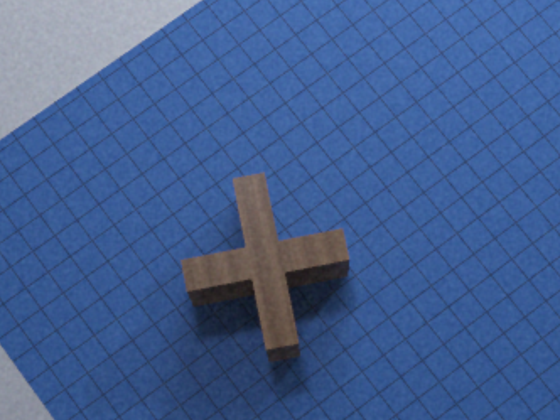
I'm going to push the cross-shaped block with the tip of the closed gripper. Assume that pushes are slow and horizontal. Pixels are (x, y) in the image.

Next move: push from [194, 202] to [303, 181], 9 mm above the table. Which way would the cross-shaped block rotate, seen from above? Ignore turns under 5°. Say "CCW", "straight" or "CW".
CW

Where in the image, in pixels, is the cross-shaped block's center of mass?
[266, 268]
